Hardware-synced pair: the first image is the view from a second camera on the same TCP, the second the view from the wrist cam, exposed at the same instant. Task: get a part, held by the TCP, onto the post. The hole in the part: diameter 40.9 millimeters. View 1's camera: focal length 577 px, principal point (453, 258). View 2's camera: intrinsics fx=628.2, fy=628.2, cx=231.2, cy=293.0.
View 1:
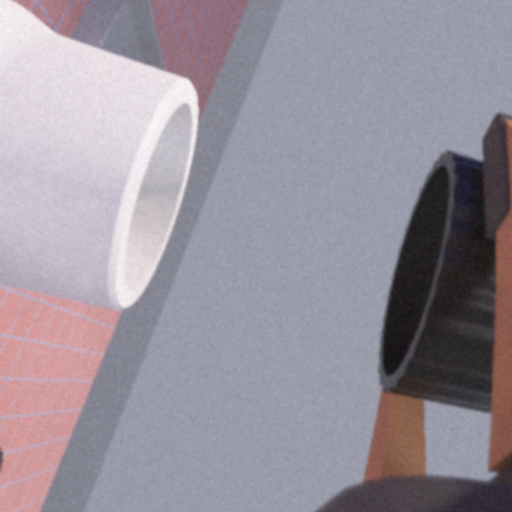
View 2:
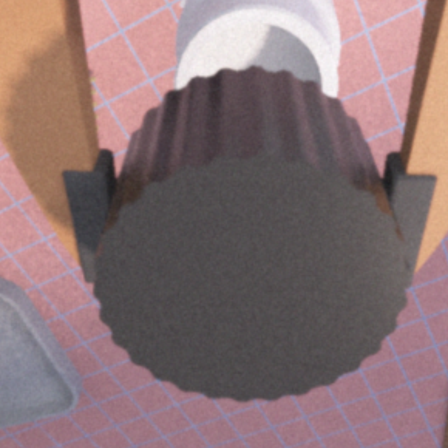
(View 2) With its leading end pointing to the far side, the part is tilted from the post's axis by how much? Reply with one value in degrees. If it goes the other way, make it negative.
+1

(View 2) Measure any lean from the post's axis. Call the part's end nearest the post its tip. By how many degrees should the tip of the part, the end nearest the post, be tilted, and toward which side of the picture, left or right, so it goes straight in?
3° to the right

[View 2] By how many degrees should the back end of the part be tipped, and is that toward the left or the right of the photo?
3°, toward the left.

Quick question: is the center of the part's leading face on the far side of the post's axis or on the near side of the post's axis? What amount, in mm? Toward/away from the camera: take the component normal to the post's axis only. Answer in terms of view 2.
0.2 mm to the far side
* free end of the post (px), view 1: (161, 196)
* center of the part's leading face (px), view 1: (412, 269)
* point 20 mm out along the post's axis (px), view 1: (281, 230)
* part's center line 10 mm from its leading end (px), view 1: (461, 282)
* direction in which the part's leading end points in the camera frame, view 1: [-0.94, -0.25, -0.24]
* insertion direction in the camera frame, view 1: [-0.92, -0.27, -0.29]
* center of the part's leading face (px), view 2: (247, 190)
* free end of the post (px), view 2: (255, 92)
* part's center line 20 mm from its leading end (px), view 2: (249, 253)
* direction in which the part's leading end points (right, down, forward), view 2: [0.00, -0.63, 0.77]
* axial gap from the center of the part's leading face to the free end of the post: 44.9 mm
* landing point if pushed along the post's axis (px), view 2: (252, 92)
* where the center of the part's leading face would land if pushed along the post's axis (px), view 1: (161, 198)
